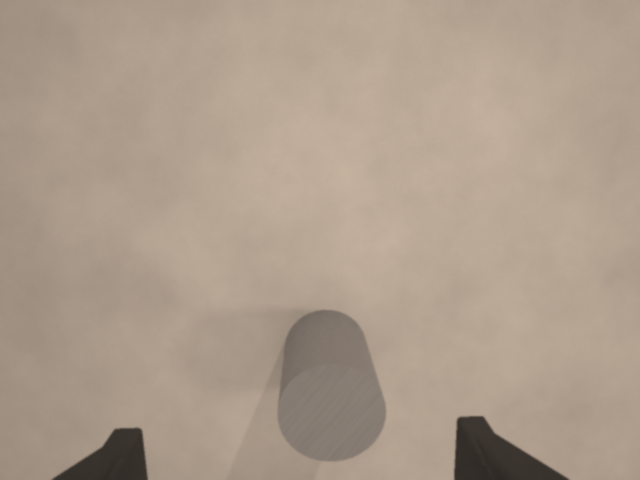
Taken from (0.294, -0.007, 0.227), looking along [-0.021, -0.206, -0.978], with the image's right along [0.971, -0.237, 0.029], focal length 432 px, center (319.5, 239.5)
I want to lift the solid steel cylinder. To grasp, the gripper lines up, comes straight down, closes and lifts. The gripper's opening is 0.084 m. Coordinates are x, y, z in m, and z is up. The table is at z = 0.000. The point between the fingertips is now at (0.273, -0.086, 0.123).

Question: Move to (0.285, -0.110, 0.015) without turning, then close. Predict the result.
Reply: It's held firmly, and lifts cleanly.

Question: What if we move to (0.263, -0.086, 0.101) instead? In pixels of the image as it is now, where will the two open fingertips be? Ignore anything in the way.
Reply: (142, 418) and (403, 409)

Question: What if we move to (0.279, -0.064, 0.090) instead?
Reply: (180, 330) and (429, 323)
